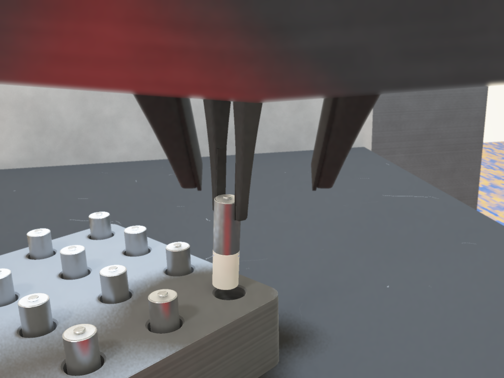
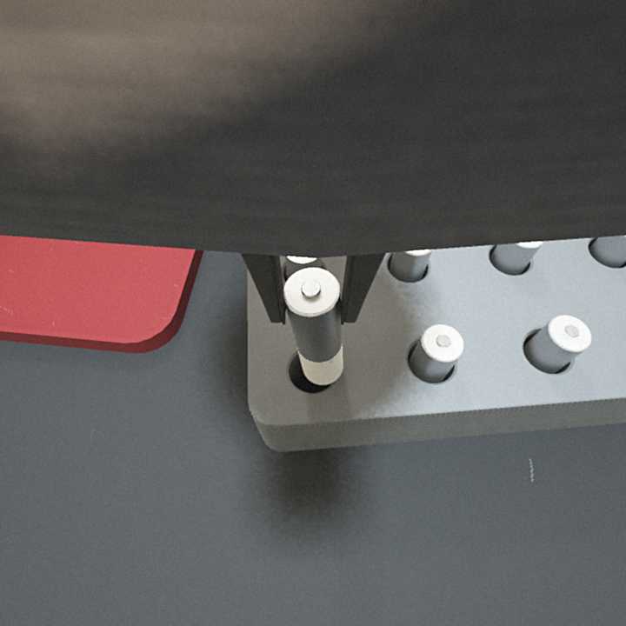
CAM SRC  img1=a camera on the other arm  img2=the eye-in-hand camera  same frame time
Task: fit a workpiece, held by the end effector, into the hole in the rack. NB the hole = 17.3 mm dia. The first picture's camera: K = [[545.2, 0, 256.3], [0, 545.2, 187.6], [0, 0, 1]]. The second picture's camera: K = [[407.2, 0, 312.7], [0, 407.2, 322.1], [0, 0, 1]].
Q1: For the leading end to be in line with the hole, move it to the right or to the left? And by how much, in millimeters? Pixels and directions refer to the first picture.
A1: Right, 2.2 mm
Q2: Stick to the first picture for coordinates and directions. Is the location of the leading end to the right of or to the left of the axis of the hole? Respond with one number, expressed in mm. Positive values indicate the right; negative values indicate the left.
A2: -2.2
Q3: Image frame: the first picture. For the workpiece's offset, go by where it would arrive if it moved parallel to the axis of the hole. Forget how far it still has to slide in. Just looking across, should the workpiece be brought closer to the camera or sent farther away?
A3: closer
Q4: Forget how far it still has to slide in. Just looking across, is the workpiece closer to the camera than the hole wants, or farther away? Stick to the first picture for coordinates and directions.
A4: farther away
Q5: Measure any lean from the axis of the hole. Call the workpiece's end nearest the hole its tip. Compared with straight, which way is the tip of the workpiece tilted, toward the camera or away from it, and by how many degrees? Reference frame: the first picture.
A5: Away from the camera, 3°
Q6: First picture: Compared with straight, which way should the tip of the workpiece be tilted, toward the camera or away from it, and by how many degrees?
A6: Toward the camera, 3°
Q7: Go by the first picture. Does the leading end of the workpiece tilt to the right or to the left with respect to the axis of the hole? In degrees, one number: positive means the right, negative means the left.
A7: -4
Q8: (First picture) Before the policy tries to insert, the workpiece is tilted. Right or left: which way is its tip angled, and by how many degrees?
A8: Left, 4 degrees
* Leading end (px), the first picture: (225,284)
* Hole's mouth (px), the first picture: (229,291)
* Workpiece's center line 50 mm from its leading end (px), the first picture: (227,198)
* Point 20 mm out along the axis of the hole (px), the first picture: (228,257)
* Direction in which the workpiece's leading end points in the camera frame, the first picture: [-0.04, 0.95, 0.32]
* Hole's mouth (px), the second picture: (312,369)
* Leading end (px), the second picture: (322,366)
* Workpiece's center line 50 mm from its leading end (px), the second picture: (311,290)
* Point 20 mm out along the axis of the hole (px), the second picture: (312,345)
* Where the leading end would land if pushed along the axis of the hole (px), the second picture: (322,369)
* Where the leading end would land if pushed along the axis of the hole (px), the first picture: (225,289)
